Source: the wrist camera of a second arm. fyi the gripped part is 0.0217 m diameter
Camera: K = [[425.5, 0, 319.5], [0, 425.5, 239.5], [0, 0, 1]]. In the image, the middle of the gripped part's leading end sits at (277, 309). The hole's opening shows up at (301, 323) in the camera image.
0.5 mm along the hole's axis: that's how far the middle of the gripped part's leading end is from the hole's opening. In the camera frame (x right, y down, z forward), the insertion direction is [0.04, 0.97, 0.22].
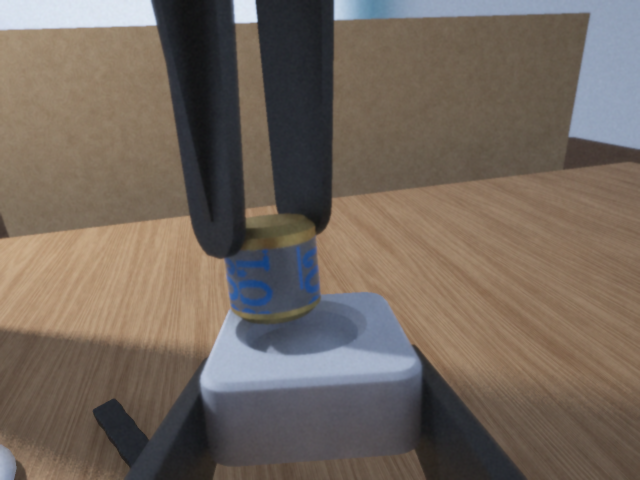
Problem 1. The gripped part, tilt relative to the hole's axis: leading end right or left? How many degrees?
2.1° right
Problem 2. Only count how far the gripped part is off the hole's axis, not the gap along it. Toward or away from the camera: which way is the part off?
Away from the camera
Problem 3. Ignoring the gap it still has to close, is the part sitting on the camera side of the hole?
No
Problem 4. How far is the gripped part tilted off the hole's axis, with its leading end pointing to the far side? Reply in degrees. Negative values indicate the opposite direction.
-0.7
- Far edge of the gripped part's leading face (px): (277, 297)
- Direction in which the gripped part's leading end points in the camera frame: [0.08, 0.97, 0.21]
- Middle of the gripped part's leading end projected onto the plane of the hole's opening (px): (277, 311)
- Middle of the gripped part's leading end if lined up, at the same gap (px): (301, 321)
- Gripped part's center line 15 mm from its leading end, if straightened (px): (272, 249)
